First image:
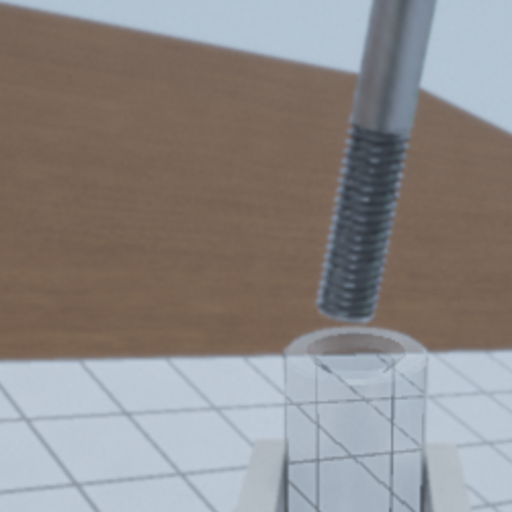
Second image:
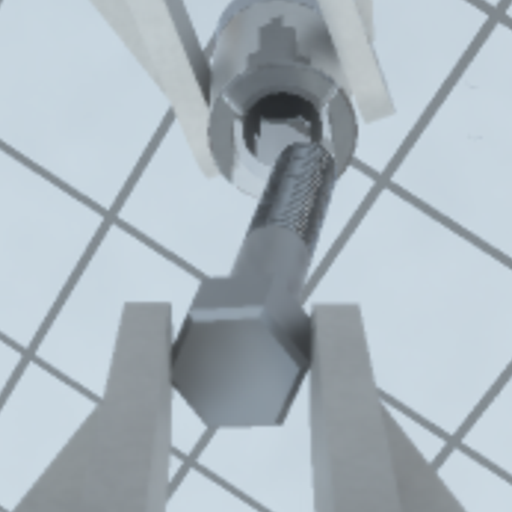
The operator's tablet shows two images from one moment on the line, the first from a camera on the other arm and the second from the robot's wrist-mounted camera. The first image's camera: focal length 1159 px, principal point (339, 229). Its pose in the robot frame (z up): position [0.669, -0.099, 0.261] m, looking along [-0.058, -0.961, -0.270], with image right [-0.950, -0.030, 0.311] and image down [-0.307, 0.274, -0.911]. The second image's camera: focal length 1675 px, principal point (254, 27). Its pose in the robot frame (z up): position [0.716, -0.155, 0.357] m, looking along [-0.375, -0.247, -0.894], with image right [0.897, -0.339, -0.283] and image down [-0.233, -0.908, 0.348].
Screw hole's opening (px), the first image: (355, 351)
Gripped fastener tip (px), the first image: (344, 311)
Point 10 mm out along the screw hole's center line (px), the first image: (356, 251)
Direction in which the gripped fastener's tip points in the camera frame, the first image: [-0.17, 0.94, 0.30]
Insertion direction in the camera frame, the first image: [0.00, 0.96, 0.28]
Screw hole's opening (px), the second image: (282, 134)
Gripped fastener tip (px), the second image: (306, 170)
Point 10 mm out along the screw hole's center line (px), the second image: (285, 170)
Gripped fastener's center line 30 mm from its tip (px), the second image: (252, 319)
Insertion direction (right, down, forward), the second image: [0.00, -0.26, 0.97]
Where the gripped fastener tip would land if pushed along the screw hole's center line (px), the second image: (305, 159)
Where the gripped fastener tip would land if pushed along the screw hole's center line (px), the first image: (344, 339)
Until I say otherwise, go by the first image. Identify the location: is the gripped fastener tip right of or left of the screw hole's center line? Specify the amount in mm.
Left, 1.1 mm
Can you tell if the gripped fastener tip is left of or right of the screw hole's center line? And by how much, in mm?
Left, 1.1 mm
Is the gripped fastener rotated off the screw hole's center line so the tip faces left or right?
Left
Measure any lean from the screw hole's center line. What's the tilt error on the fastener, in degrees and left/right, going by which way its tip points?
10° left
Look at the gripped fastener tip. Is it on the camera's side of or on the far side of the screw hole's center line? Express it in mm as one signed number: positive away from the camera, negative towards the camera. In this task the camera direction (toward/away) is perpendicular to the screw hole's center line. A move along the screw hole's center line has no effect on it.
3.1
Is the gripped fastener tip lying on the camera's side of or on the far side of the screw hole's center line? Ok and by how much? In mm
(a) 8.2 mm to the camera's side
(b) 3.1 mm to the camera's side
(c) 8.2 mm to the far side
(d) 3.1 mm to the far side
d
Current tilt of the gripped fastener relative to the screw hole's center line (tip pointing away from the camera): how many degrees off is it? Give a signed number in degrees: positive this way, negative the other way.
1
